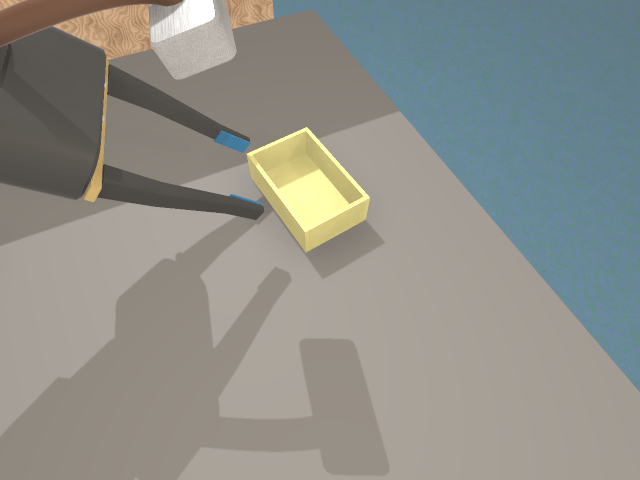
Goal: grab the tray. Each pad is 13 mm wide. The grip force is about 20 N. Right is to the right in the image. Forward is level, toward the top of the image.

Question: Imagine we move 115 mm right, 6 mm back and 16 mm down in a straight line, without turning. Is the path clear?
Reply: No
